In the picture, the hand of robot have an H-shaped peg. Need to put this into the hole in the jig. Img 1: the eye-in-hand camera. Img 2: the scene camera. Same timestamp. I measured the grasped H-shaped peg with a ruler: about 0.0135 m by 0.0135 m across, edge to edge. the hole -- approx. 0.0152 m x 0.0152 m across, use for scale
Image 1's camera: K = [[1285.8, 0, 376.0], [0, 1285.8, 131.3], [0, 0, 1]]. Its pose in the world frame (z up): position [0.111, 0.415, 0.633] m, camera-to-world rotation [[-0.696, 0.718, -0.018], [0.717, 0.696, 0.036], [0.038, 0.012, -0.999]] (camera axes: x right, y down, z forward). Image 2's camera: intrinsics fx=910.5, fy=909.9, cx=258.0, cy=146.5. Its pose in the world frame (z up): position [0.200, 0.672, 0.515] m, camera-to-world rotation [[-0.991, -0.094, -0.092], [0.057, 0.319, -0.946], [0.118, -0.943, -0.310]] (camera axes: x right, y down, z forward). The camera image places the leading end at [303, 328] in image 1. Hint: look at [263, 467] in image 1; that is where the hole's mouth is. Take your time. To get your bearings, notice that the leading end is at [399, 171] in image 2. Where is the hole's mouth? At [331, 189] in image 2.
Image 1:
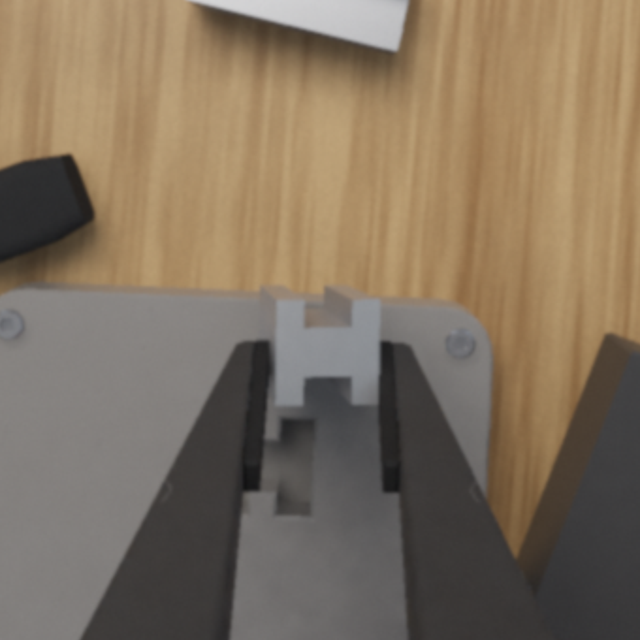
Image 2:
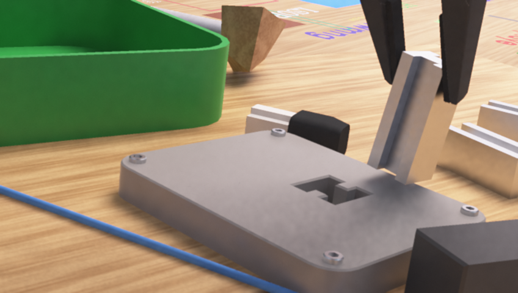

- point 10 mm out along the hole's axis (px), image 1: [260, 485]
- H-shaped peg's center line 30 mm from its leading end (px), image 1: [325, 349]
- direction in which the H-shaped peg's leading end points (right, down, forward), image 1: [-0.15, 0.06, 0.99]
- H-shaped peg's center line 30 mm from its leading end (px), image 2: [432, 71]
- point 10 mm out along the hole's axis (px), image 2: [337, 154]
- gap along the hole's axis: 3 mm
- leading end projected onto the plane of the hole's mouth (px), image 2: [397, 181]
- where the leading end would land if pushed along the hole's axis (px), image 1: [303, 325]

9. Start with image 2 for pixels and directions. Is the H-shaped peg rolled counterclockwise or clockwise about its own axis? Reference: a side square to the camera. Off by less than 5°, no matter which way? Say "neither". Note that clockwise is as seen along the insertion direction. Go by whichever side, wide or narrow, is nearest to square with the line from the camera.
clockwise

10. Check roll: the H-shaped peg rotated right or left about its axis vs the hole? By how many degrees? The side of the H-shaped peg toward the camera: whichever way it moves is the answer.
right, 1.9°

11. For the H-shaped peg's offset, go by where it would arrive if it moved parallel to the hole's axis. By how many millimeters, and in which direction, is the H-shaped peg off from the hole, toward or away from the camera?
15 mm away from the camera

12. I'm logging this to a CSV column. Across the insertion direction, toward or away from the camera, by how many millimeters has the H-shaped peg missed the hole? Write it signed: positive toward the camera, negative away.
-15

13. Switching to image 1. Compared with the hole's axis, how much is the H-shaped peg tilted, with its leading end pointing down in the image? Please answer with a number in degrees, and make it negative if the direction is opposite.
4.2

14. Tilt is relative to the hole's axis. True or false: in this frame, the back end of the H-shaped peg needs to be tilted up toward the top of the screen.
False
